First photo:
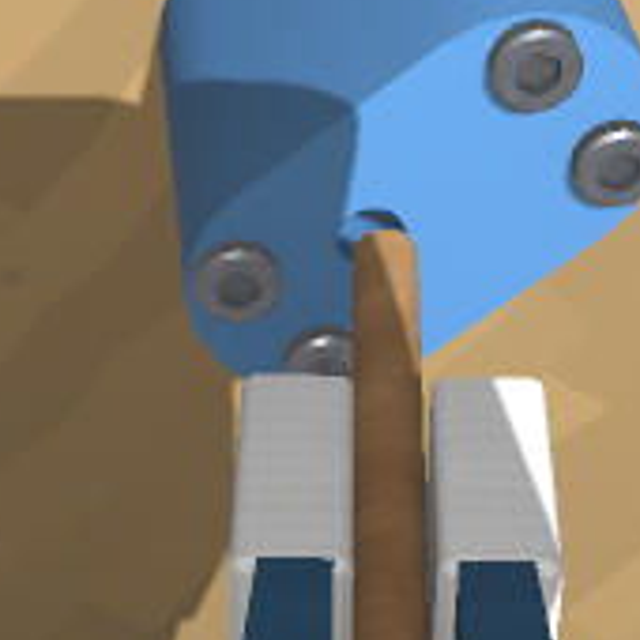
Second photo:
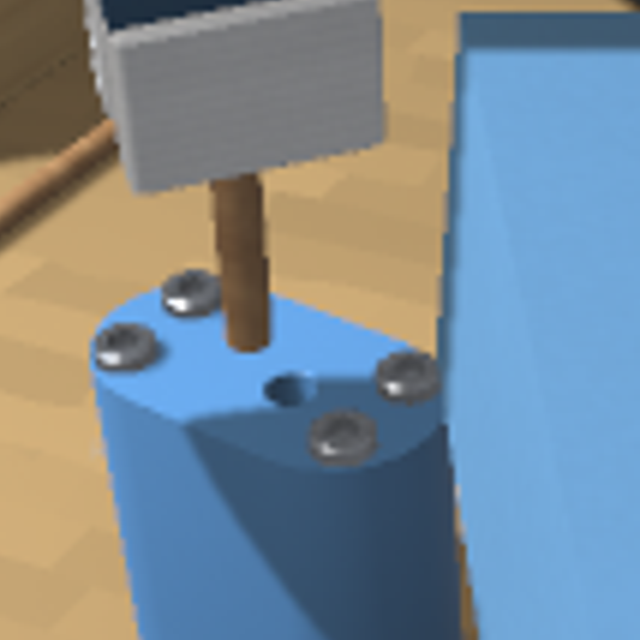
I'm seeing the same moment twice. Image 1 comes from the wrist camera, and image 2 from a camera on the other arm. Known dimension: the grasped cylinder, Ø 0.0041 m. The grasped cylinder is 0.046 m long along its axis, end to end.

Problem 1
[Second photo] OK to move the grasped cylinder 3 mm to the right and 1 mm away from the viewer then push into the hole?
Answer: Not yet. Tilt the grasped cylinder's rear end 7.3 deg away from the viewer, pivoting on its tip. Then make that move, and slide it straight in.
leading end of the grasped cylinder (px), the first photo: [385, 255]
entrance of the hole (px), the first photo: [371, 239]
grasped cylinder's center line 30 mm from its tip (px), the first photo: [389, 587]
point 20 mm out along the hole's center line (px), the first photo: [415, 430]
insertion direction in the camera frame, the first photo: [-0.11, -0.64, 0.76]
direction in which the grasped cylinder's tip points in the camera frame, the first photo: [0.02, -0.65, 0.76]
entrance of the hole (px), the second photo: [291, 388]
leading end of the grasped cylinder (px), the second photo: [249, 337]
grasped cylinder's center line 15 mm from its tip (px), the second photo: [237, 201]
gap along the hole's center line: 6 mm
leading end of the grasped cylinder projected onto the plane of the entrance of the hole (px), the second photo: [256, 396]
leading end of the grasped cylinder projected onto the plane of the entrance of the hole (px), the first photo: [372, 200]
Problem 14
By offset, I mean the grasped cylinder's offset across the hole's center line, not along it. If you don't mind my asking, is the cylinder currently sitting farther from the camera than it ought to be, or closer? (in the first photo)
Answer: closer
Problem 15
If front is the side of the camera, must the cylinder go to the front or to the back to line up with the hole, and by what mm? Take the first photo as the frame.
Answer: To the back, 3 mm.
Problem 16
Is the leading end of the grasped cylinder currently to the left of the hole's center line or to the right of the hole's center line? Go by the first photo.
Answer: right
